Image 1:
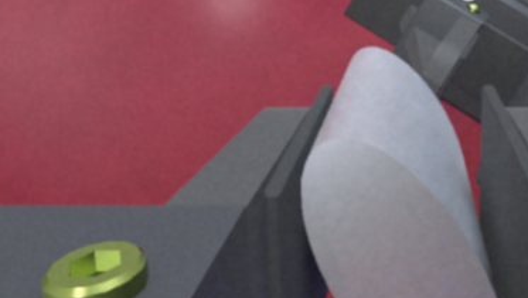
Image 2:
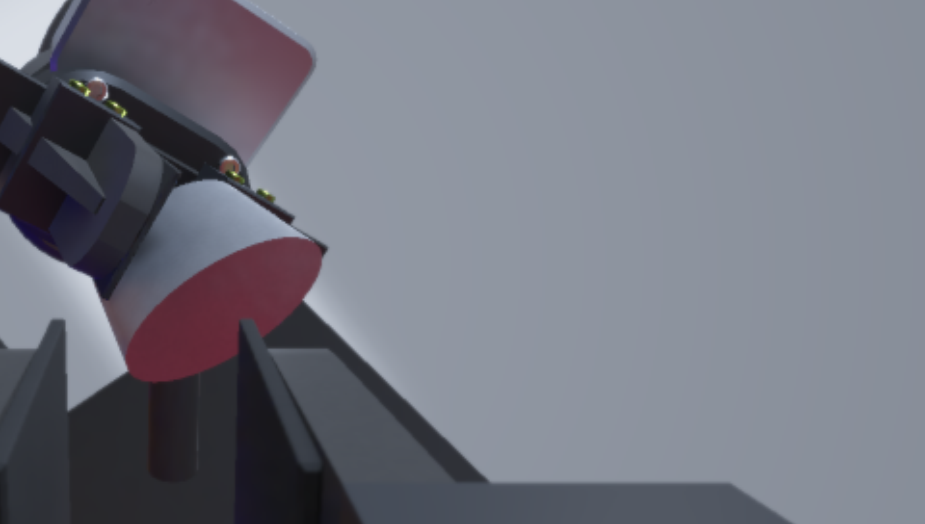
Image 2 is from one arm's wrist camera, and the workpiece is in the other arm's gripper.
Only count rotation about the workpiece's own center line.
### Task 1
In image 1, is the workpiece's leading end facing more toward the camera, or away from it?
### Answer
Away

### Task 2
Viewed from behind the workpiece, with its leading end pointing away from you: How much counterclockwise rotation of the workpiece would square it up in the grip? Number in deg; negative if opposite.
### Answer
-29

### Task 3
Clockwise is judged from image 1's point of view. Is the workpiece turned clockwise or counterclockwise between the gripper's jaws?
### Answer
Counterclockwise

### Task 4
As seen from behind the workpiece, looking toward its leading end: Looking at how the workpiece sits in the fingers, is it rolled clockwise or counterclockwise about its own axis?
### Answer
Counterclockwise
